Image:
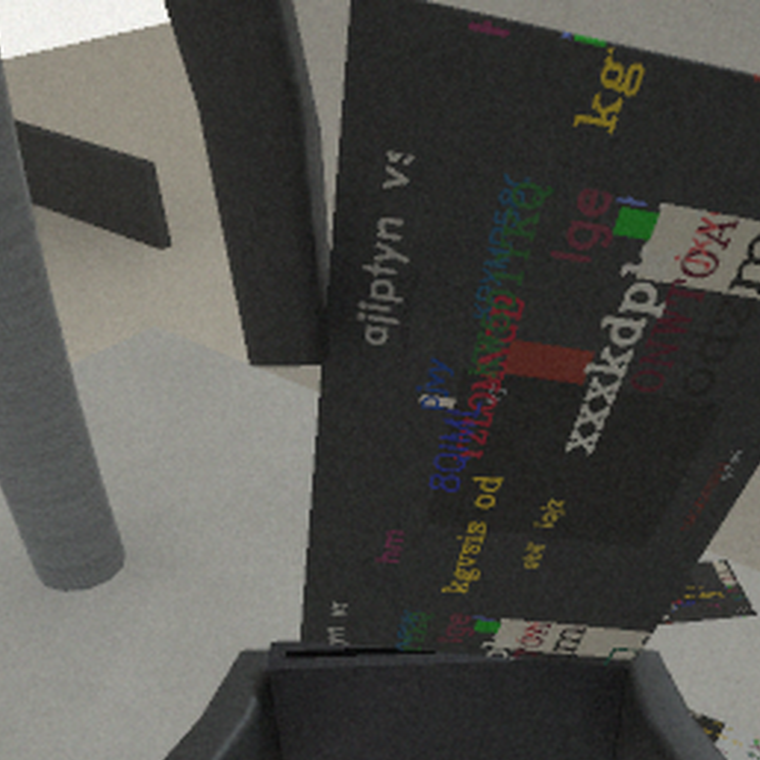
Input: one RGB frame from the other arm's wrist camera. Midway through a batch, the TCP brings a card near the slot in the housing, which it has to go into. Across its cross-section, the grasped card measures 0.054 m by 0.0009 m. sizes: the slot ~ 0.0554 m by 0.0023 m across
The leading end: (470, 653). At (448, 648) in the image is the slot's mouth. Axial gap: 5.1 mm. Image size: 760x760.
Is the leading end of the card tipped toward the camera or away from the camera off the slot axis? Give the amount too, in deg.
Away, 19°

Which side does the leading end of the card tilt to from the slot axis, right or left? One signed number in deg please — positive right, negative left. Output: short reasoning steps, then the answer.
Leading end at (470, 653)
50 mm back along its center line: (558, 406)
If it were straight, that would be at (474, 330)
The difference has a component of 79.3 px right
At about 8.32 px/mm, that's 79.3 / 8.32 = 9.5 mm
Its back end leans asin(9.5 / 50) = 11° that way, so its leading end points left
Answer: -11

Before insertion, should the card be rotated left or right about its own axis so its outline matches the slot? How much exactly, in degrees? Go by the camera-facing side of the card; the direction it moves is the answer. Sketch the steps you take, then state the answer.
Across its leading end, its midline runs from (309, 639) to (622, 666)
Matched to the slot, that would run from (309, 639) to (622, 666)
So it's rolled about 0°
Answer: 0°

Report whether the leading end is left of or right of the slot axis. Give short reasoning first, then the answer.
Leading end at (470, 653), slot at (448, 648)
Gap along the axis ≈ 5.1 mm
Pushed straight in, it lands at (470, 678)
Its miss has a component of 21.7 px right
Scale that way ≈ 5.98 px/mm
Offset = 21.7 / 5.98 = 3.6 mm
Answer: Right

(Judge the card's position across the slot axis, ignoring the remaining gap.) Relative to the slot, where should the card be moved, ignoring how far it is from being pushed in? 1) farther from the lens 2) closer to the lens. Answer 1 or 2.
1

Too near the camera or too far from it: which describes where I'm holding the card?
Too near the camera.

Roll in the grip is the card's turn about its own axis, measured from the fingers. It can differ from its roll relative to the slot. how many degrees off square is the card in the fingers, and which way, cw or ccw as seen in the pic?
2° cw

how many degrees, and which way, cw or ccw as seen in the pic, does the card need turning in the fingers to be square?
2° ccw
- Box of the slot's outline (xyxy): [285, 639, 609, 658]
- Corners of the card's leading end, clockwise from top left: (309, 637), (621, 663), (622, 668), (308, 641)
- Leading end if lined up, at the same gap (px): (448, 623)
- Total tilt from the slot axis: 22°
